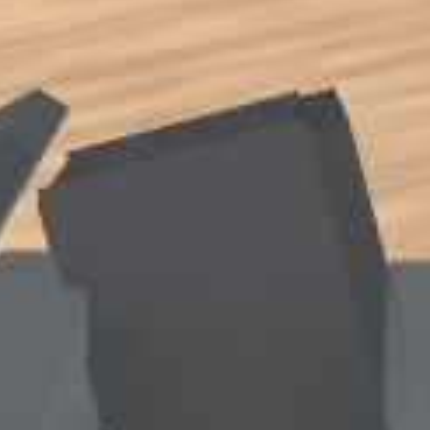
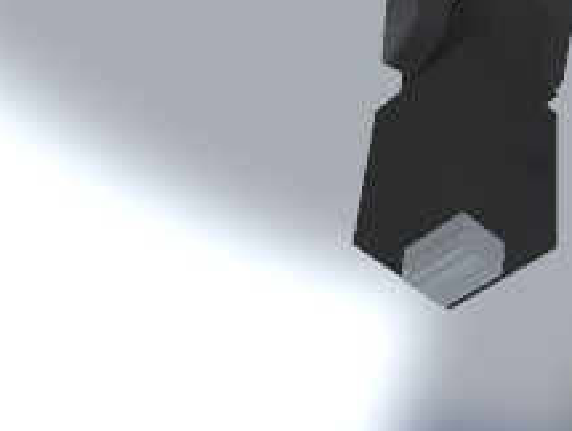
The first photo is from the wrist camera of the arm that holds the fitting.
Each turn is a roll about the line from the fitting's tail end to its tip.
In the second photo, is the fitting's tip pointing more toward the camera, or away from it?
toward

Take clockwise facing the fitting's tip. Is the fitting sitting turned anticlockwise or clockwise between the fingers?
clockwise

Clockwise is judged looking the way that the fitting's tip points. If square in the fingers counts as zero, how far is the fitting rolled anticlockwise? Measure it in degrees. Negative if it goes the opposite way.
16.3

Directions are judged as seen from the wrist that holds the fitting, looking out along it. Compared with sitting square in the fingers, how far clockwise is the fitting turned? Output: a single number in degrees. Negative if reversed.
-16.3
